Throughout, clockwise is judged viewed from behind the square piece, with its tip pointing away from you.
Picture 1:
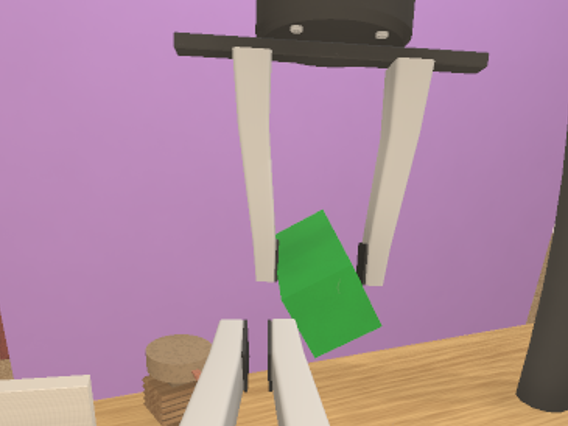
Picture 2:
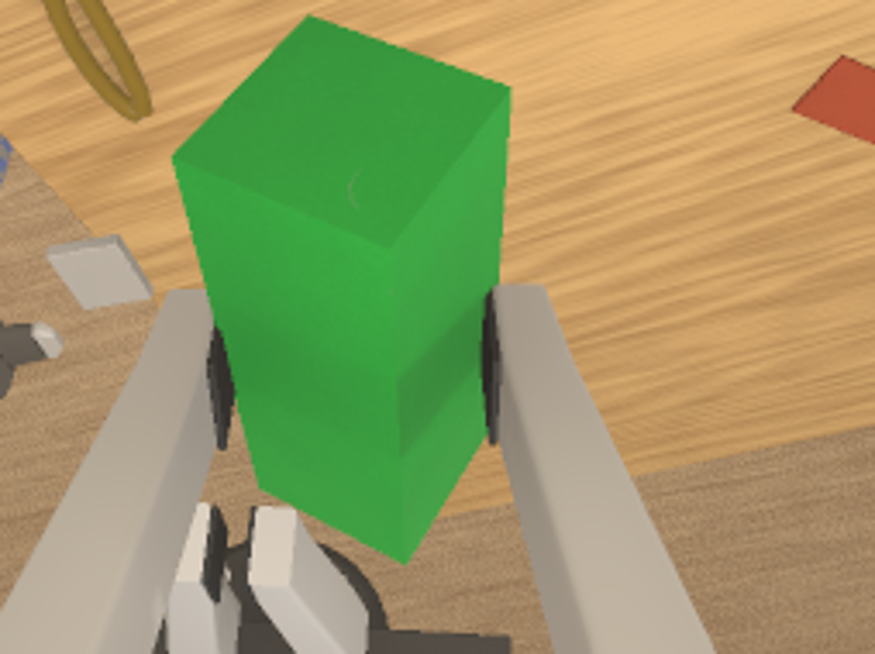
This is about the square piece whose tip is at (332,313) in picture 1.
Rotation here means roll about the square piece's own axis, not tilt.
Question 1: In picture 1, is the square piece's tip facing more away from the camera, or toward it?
toward

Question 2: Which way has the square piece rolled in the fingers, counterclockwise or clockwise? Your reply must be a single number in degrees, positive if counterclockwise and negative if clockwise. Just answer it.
-30.9

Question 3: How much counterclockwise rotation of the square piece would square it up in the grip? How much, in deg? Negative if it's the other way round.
30.9
